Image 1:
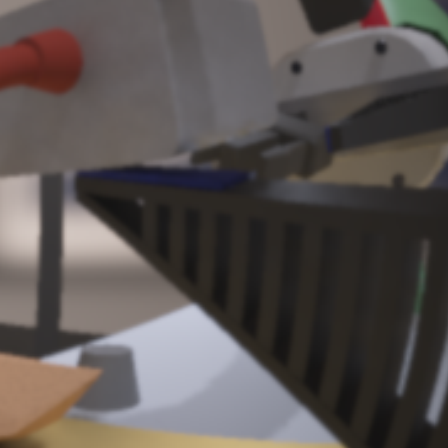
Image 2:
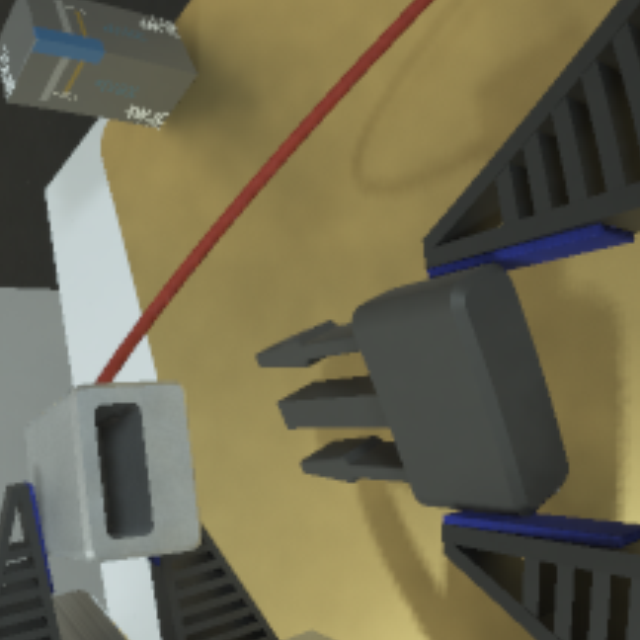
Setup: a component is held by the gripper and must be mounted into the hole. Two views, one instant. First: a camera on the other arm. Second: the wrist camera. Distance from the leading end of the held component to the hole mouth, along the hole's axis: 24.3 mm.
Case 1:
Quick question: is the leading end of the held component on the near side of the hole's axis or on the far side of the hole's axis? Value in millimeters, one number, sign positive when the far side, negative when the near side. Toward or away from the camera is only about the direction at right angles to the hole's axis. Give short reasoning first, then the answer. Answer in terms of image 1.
Image 1: leading end at (226, 160), hole at (191, 61)
Image 2: leading end at (298, 405), hole at (124, 470)
Let g be the gap along the axis, d the offset away from image 1's camera, and s the offset downward in image 1
s ≈ 19.7 mm
In image 1 it looks 8.4 mm out along the axis: 0.41 g - 0.89 d + 0.2 s = 8.4
In image 2 it looks -2.6 mm across the axis (down is positive): -0.98 d + 0.17 s = -2.6
Solving: g = 24.1 mm, d = 6.1 mm
Answer: 6.1
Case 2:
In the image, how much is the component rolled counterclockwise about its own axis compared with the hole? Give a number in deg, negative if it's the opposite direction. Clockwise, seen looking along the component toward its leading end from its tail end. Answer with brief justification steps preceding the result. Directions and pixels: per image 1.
Across its leading end, its midline runs from (223, 177) to (230, 143)
Matched to the hole, that would run from (228, 177) to (224, 143)
So it's rolled about 22° counterclockwise
Answer: 22
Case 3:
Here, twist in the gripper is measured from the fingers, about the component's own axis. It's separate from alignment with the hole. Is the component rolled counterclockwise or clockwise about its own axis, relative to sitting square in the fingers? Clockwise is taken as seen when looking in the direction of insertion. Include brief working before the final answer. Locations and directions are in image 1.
Across its leading end, its midline runs from (223, 177) to (230, 143)
Square in the fingers, that would run from (228, 177) to (224, 143)
So it's rolled about 22° counterclockwise
Answer: counterclockwise
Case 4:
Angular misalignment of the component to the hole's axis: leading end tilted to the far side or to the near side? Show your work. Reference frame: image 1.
Leading end at (226, 160)
30 mm back along its center line: (279, 143)
If it were straight, that would be at (265, 145)
The difference has a component of 14.1 px to the near side
At about 3.51 px/mm, that's 14.1 / 3.51 = 4.0 mm
Its tail end leans asin(4.0 / 30) = 8° that way, so its leading end points to the far side
Answer: far side
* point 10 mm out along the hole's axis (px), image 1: (212, 61)
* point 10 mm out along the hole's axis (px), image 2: (144, 464)
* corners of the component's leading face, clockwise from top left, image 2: (254, 354), (292, 335), (339, 452), (304, 474)
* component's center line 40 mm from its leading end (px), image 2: (508, 391)
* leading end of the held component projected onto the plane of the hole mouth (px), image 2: (225, 427)
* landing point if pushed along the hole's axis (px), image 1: (181, 178)
